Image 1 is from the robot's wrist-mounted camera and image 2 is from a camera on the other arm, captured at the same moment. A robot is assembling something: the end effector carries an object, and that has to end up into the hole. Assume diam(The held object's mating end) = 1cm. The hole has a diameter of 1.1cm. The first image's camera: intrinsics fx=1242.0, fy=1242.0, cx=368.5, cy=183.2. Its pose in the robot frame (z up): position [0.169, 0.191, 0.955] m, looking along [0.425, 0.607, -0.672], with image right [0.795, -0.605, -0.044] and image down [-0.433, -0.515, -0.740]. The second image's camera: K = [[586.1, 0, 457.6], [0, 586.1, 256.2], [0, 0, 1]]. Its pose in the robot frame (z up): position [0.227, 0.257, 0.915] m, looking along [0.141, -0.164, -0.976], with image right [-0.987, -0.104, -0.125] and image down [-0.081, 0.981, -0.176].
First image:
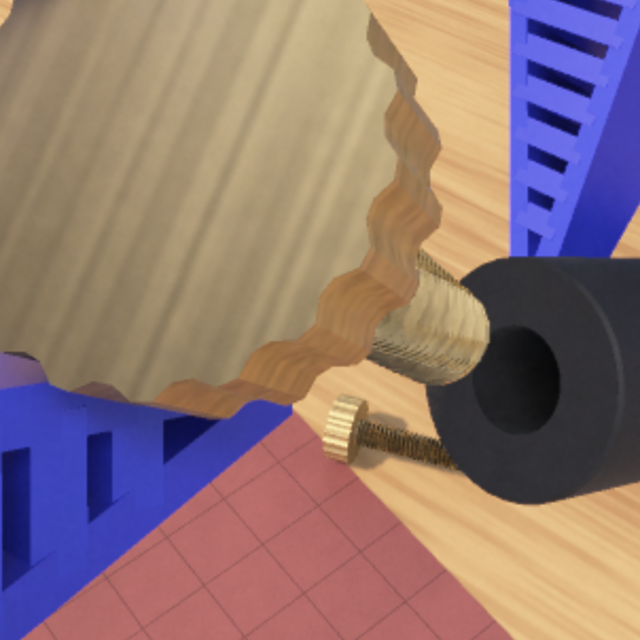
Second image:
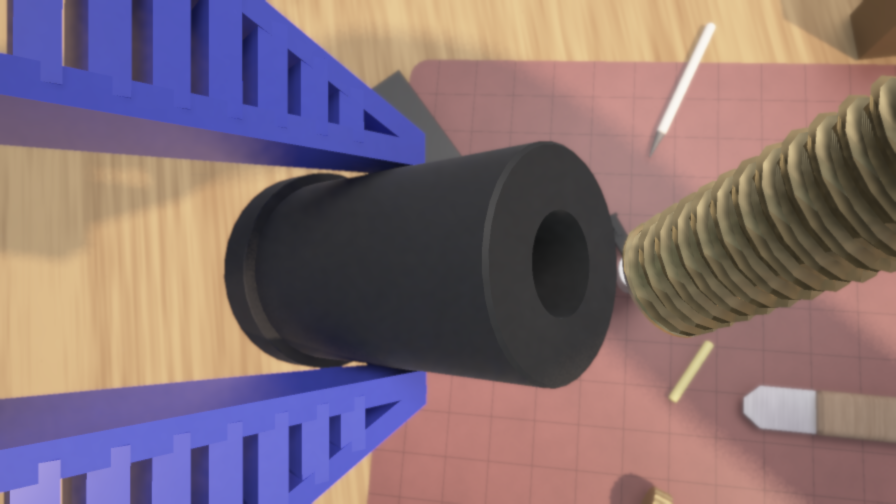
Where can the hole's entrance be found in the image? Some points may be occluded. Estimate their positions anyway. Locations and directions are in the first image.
(515, 379)
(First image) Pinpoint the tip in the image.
(437, 333)
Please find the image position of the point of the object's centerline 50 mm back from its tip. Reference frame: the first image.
(239, 201)
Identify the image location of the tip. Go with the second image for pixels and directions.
(668, 279)
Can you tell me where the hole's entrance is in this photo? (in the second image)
(562, 263)
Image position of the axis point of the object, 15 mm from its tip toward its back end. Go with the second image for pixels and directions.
(852, 194)
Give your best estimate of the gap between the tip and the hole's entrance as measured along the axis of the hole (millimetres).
12.6 mm
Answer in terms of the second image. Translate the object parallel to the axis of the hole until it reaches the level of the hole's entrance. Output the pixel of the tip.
(535, 280)
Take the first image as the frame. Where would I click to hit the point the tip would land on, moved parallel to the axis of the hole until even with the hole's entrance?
(518, 328)
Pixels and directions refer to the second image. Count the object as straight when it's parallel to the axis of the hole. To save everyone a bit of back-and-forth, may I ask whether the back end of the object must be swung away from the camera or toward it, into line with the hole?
Away
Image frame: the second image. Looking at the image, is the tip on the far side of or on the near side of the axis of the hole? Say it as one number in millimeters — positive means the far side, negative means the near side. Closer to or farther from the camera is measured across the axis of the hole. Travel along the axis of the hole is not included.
-4.9
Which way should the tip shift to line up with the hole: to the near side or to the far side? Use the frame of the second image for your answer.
Far side
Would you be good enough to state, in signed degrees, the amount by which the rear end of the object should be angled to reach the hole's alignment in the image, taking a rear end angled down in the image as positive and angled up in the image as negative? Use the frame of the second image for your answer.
+19.6°
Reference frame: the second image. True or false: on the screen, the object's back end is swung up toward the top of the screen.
True
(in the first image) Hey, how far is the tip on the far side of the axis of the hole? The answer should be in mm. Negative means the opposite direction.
-1.1
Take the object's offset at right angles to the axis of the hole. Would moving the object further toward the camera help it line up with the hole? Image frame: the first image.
No
